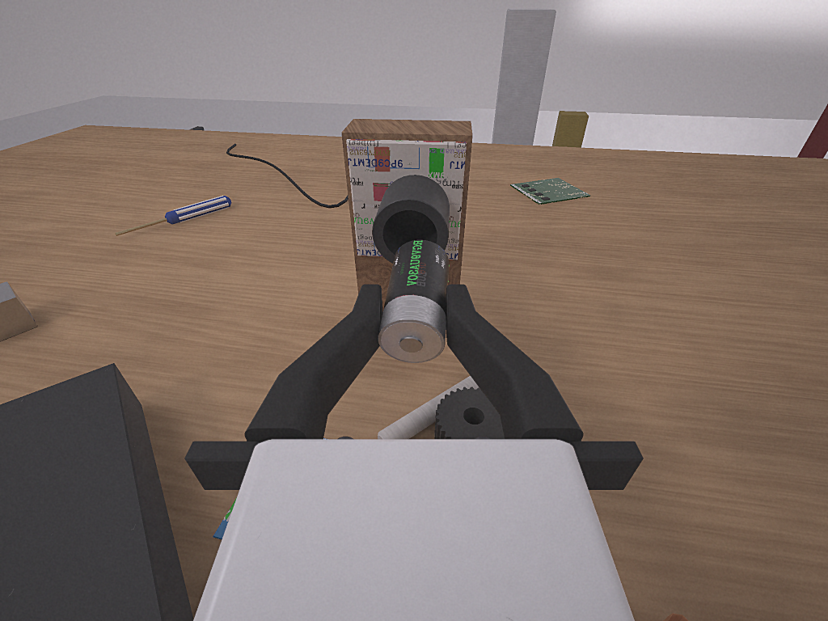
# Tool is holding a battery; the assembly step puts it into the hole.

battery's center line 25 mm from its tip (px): (416,298)
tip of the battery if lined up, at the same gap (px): (407,249)
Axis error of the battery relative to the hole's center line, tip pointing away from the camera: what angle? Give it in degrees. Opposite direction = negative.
-7
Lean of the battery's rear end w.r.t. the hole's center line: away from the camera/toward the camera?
away
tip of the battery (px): (421,262)
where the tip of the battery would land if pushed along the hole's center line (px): (423,248)
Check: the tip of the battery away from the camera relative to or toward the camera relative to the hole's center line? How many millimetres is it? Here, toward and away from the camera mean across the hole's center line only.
5 mm away
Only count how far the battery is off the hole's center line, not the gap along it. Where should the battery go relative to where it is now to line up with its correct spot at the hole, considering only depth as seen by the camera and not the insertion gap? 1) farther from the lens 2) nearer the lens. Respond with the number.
2
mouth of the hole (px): (410,235)
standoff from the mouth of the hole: 14 mm
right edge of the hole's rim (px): (436,240)
